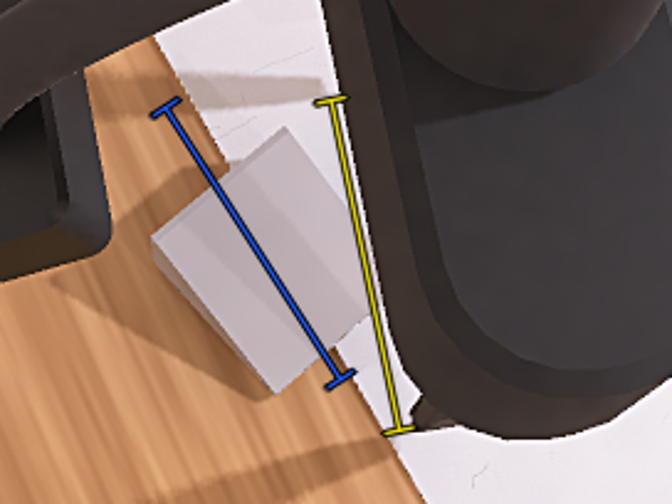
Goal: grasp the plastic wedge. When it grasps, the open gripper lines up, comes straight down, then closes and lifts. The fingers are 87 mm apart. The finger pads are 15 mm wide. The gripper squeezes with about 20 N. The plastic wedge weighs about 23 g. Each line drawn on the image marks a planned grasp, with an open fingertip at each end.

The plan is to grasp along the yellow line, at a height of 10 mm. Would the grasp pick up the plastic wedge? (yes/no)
no
